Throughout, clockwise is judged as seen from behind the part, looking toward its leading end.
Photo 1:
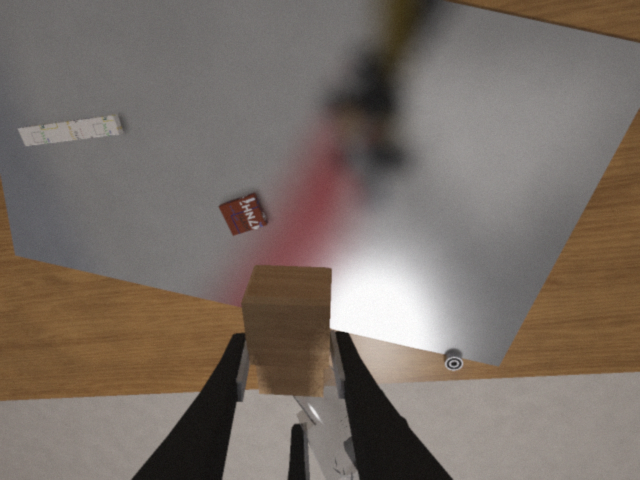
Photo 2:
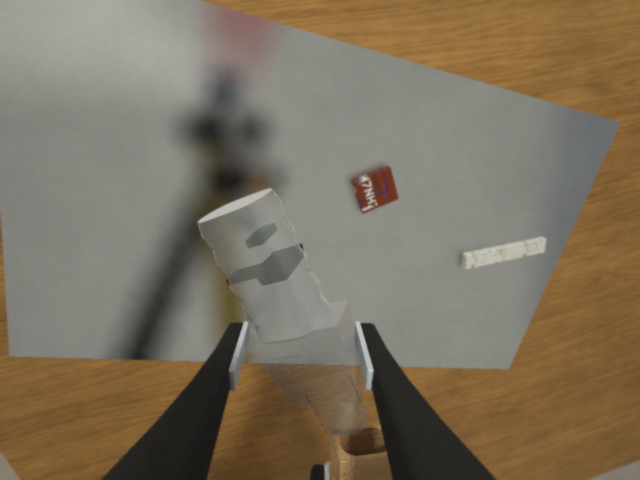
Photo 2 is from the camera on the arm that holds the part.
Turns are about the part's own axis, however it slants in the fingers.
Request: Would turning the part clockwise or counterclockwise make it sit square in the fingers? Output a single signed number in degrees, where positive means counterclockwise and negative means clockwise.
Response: 22
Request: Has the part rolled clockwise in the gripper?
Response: Yes
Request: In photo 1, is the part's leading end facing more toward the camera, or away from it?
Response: Toward
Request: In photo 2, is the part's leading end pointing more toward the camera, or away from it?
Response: Away
